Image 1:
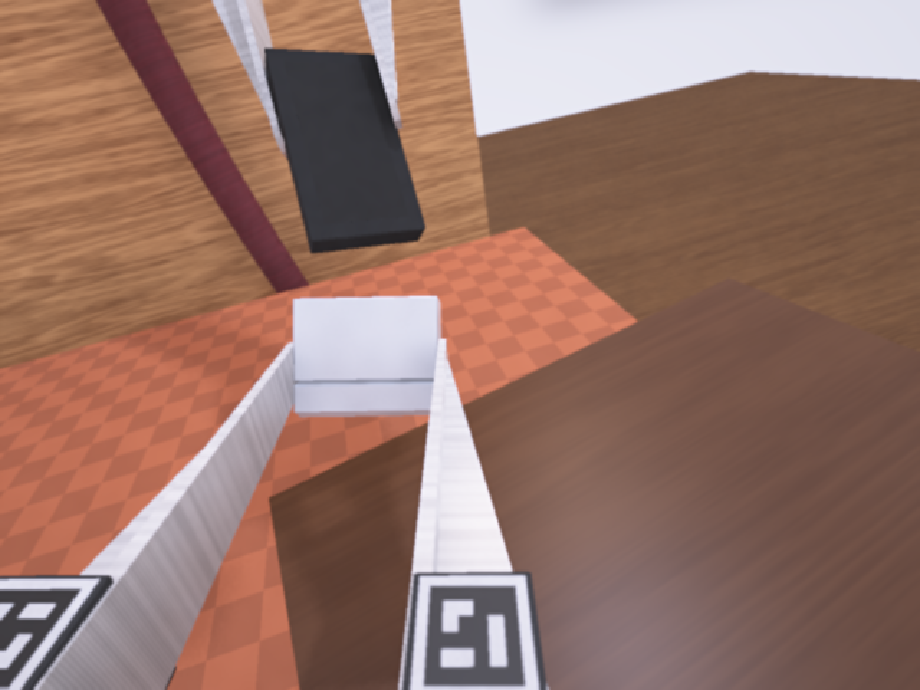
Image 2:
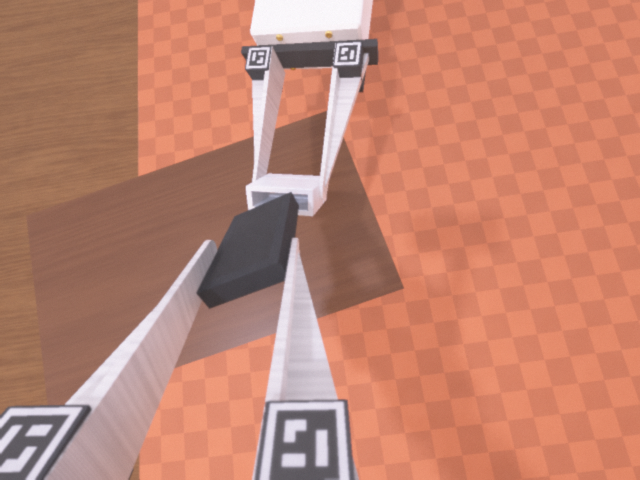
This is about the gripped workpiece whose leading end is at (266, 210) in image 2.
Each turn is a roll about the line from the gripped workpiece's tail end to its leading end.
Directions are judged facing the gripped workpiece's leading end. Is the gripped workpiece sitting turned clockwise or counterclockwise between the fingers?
clockwise

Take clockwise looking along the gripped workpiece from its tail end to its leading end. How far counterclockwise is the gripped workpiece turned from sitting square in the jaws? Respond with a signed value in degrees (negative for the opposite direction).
23

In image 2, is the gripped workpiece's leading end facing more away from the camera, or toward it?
away

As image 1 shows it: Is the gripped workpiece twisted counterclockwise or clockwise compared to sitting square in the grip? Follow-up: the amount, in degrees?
clockwise, 23 degrees

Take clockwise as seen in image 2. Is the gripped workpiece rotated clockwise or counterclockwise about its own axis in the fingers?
counterclockwise
